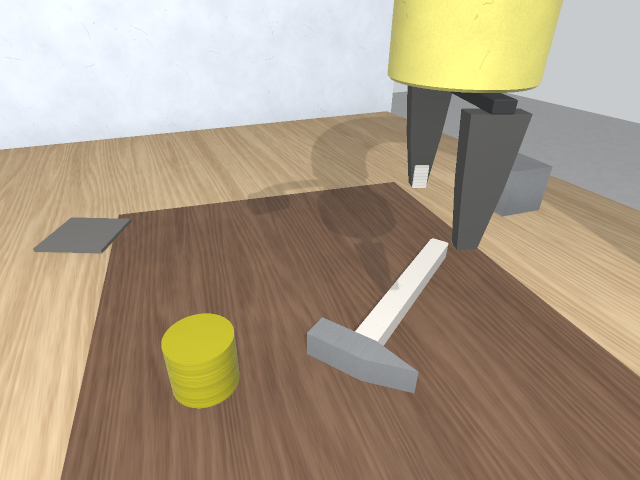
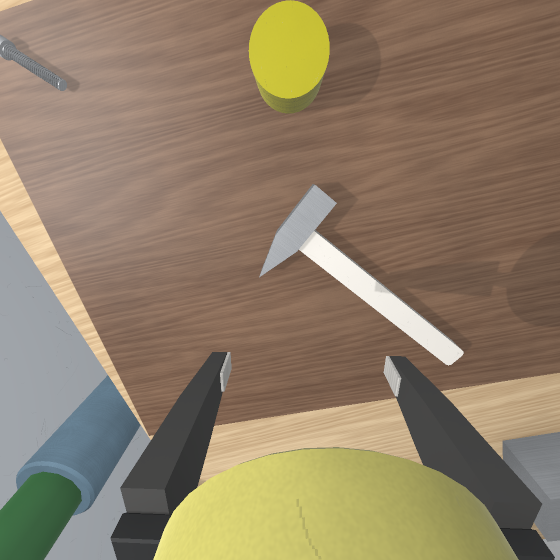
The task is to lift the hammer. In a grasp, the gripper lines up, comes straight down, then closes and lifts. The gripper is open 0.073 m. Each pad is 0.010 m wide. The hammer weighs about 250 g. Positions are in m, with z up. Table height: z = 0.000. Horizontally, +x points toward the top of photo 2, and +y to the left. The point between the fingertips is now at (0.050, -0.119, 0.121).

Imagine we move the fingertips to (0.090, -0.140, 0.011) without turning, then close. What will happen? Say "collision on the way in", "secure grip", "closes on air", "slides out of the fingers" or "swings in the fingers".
collision on the way in

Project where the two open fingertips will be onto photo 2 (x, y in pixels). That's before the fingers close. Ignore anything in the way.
(282, 235) and (374, 236)

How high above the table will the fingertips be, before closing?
0.011 m
